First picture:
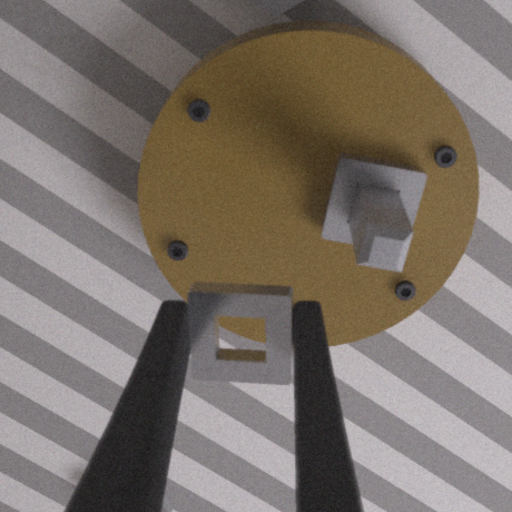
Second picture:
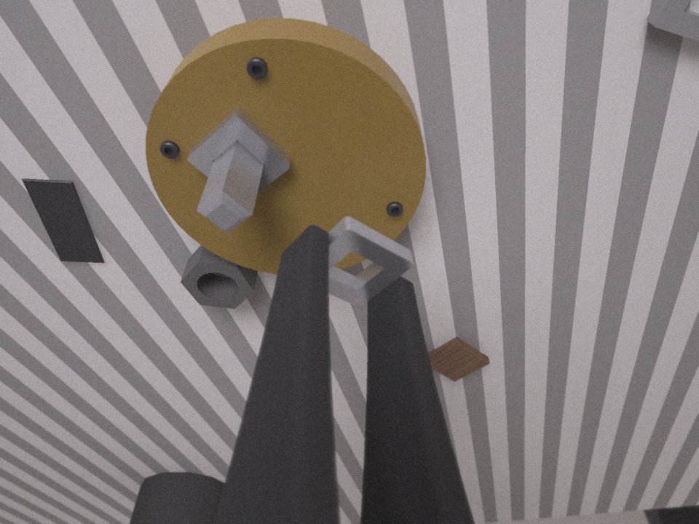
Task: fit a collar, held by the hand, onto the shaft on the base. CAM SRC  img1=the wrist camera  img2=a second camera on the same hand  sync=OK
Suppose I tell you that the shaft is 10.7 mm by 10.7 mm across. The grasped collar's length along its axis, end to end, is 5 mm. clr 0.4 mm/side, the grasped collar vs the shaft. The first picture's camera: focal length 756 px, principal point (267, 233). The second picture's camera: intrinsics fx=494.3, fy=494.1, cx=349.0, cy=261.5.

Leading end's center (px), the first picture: (243, 327)
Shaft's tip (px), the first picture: (385, 251)
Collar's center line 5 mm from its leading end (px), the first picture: (240, 339)
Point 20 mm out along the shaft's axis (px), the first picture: (397, 294)
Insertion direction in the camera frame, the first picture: [0.02, -0.41, 0.91]
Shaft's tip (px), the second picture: (223, 217)
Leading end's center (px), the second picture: (353, 257)
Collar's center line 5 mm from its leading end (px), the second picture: (354, 271)
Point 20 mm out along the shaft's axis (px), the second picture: (208, 269)
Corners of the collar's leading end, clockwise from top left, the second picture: (294, 264), (346, 214), (412, 250), (358, 293)
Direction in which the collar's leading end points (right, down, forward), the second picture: [-0.07, -0.74, 0.66]
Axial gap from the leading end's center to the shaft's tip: 7.3 mm
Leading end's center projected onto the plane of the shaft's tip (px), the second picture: (352, 239)
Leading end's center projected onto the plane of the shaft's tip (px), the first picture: (245, 311)

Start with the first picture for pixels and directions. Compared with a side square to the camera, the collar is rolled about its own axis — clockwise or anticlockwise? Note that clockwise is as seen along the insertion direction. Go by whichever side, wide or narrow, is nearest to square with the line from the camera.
Anticlockwise

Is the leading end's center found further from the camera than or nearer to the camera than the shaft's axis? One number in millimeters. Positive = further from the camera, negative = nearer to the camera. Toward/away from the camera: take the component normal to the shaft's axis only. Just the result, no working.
+13.1

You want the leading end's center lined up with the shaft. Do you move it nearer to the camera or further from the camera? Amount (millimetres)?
Nearer, 13.1 mm

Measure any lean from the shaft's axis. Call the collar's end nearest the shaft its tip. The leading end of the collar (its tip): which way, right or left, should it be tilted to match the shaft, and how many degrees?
Left, 5°

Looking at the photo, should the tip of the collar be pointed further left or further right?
It should be pointed further left.

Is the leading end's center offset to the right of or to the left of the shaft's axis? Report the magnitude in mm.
Left, 33.5 mm

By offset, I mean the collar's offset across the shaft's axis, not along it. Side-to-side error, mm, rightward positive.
-33.5 mm

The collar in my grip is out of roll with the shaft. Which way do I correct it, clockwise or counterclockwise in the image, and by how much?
Clockwise, by 11°.

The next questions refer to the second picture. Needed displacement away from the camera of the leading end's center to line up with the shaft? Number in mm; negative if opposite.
-1.6

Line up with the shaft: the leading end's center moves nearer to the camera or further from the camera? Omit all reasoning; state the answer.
Nearer

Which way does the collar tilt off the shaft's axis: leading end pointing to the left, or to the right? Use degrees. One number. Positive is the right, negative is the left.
-4
